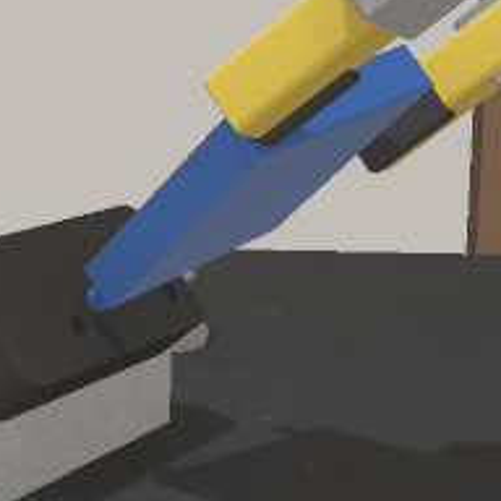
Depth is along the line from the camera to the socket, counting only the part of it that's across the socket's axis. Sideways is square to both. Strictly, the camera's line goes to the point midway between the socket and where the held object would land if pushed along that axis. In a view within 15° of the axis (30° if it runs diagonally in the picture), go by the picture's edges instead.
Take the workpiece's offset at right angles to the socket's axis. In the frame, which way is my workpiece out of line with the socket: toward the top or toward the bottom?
top

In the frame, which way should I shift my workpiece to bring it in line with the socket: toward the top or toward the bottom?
bottom

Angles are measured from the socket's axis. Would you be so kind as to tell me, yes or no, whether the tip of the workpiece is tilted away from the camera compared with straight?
Yes

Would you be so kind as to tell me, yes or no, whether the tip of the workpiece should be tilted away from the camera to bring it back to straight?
No

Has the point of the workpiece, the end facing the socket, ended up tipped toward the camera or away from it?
Away from it

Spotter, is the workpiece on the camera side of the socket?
No

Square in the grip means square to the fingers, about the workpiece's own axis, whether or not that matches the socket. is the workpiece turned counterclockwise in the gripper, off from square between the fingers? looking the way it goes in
yes
